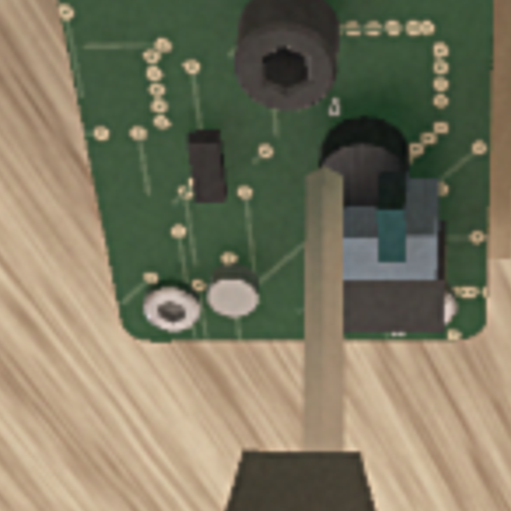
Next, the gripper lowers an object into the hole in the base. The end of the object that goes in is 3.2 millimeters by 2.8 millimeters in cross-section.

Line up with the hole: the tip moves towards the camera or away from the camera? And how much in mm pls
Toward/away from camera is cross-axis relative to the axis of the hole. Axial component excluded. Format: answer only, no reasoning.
Away, 0.5 mm

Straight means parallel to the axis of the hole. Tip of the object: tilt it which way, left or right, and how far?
2° to the right

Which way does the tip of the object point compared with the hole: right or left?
Left

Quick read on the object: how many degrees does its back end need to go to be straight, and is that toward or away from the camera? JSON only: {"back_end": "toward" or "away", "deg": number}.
{"back_end": "away", "deg": 13}

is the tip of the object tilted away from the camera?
yes

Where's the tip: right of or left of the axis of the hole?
Right

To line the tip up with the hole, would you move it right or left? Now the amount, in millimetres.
Left, 3.9 mm

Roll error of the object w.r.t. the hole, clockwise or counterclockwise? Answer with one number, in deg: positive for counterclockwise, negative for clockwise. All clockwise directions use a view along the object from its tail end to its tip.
-4

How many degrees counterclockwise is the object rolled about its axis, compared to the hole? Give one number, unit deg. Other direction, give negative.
-4

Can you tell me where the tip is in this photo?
(324, 184)

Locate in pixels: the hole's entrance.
(285, 71)

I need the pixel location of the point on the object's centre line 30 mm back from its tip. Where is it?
(323, 413)

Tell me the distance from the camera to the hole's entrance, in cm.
17.3 cm

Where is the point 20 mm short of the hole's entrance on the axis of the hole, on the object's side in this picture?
(267, 248)

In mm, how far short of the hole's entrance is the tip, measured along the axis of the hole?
13.0 mm

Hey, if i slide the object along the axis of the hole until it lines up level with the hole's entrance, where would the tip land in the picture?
(333, 70)

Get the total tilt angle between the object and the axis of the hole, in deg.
13°
